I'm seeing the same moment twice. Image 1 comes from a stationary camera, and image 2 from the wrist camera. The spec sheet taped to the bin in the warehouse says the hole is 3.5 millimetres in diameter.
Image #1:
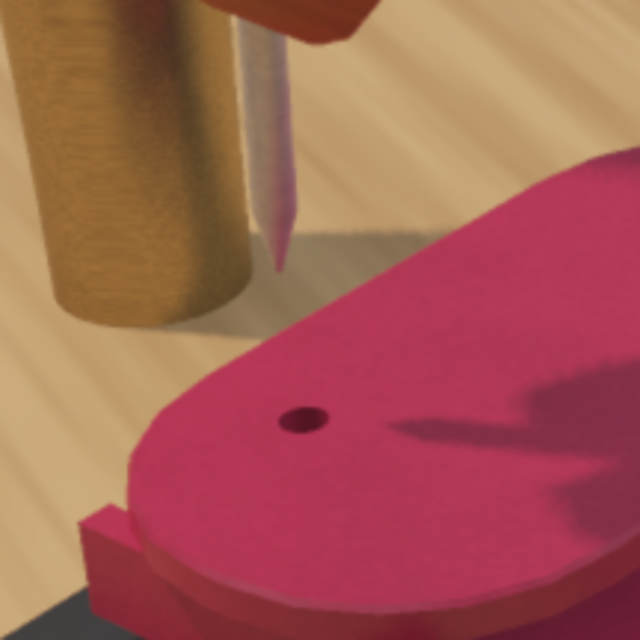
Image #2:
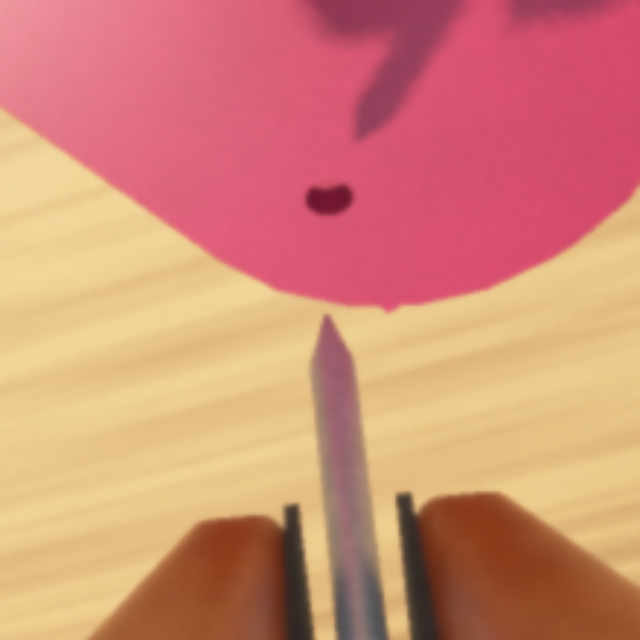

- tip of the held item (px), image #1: [279, 270]
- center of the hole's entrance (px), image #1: [303, 419]
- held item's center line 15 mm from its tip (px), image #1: [264, 66]
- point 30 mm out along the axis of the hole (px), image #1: [256, 17]
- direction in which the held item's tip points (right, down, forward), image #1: [0.03, 0.85, 0.52]
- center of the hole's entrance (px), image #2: [329, 198]
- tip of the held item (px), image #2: [326, 316]
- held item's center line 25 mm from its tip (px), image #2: [359, 615]
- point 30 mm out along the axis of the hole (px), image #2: [364, 536]
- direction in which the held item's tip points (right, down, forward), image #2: [-0.03, -0.67, 0.74]
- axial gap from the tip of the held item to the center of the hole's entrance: 11.1 mm
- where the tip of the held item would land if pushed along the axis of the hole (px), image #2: [316, 203]
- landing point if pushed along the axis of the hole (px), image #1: [296, 413]
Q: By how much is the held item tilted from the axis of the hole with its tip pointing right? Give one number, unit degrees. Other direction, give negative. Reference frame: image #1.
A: -2.3
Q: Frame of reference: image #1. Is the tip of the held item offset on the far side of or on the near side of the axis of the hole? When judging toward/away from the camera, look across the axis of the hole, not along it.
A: far side
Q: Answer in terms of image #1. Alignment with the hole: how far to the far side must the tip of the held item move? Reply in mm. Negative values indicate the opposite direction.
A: -1.0
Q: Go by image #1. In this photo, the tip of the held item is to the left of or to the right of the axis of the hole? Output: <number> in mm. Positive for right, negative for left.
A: -0.5
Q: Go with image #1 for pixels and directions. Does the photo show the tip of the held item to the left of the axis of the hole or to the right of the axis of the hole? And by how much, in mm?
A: left, 0.5 mm
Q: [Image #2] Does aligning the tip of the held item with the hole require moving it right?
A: yes
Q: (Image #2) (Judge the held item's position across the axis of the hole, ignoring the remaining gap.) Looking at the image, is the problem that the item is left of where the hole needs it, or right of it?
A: It's left of it.
